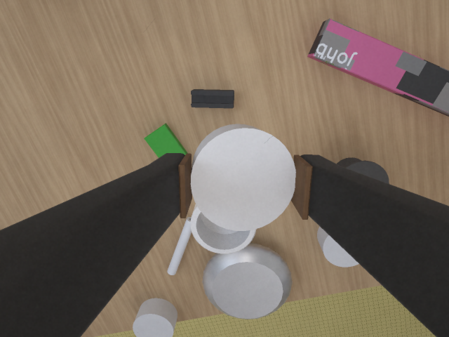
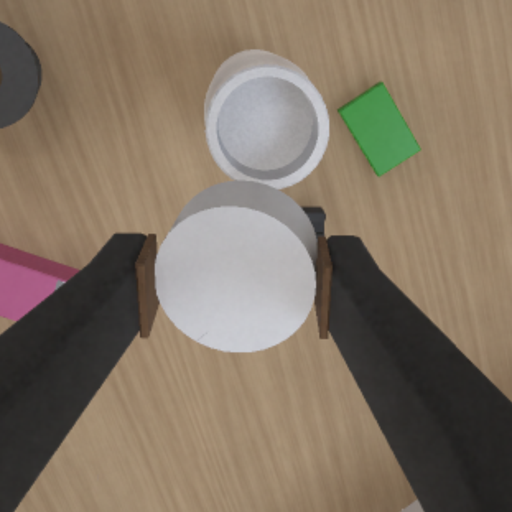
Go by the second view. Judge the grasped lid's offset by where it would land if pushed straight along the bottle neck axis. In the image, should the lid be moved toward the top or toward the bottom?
Top
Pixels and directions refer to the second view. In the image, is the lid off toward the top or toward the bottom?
Bottom
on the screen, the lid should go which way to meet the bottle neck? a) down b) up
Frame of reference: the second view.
b
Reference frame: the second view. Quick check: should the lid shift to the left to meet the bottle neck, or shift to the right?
It should shift to the right.
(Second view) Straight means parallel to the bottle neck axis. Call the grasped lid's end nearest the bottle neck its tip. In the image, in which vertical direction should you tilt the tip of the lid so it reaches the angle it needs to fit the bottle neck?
Down
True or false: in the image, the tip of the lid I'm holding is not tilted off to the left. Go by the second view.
True
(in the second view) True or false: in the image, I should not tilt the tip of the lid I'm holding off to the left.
False
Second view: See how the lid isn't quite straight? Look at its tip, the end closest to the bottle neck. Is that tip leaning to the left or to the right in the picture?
Right
